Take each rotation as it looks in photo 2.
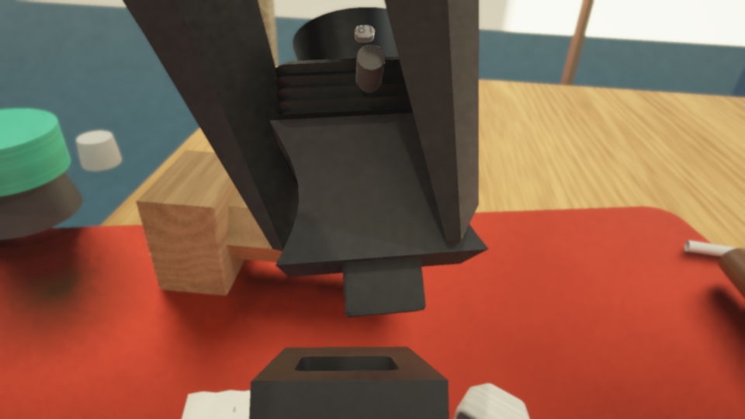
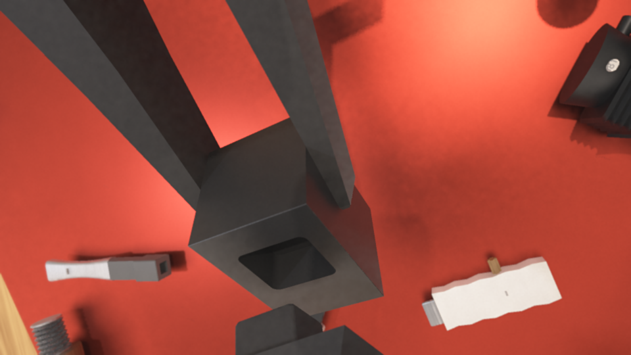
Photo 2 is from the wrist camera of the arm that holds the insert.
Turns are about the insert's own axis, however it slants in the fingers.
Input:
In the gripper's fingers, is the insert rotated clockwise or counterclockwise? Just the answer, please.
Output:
Counterclockwise
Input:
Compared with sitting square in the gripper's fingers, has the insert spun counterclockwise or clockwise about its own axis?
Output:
Counterclockwise
